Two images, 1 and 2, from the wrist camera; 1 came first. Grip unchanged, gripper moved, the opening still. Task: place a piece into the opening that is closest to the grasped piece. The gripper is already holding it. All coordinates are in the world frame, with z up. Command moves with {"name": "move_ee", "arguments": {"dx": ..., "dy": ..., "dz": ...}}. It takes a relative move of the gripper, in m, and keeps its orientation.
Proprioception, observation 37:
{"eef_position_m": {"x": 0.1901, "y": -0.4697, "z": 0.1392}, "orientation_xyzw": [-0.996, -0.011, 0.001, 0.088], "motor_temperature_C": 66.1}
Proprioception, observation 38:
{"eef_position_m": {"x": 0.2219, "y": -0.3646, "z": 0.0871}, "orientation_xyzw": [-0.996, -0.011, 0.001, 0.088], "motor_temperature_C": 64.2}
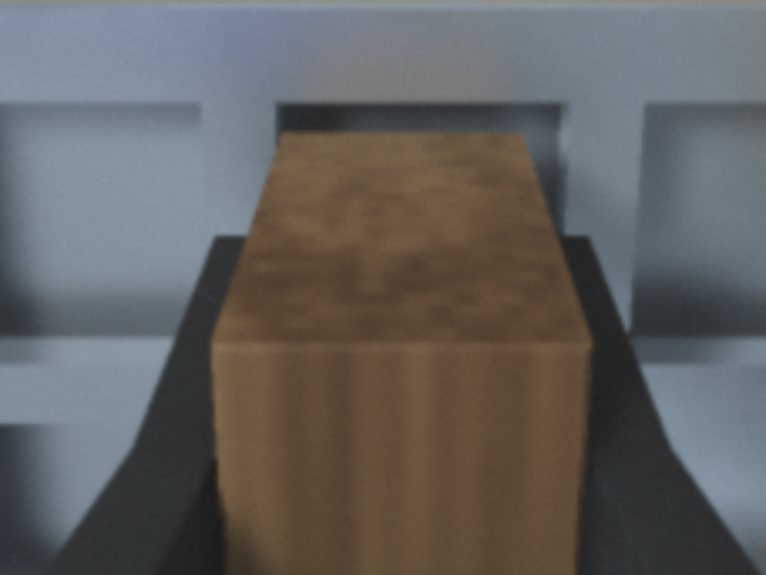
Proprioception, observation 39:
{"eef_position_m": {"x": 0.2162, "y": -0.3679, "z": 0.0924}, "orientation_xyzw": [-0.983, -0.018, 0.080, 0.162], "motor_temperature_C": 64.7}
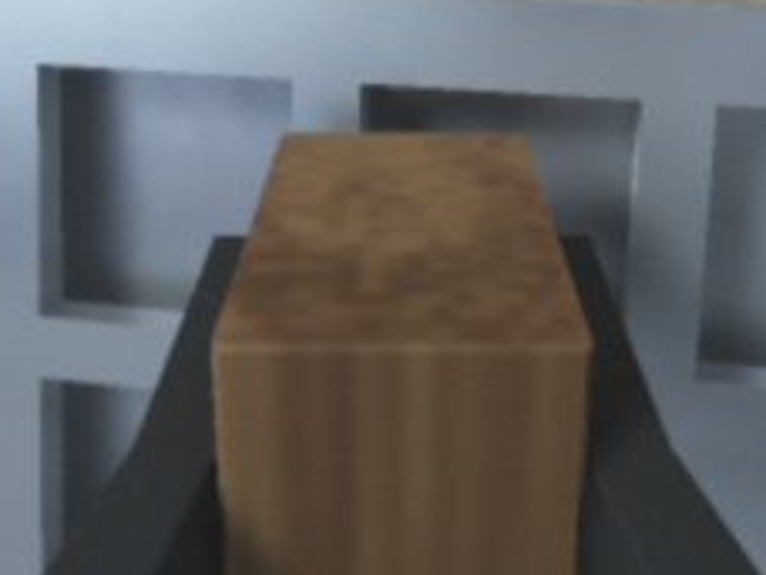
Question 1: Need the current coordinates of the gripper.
{"x": 0.2162, "y": -0.3679, "z": 0.0924}
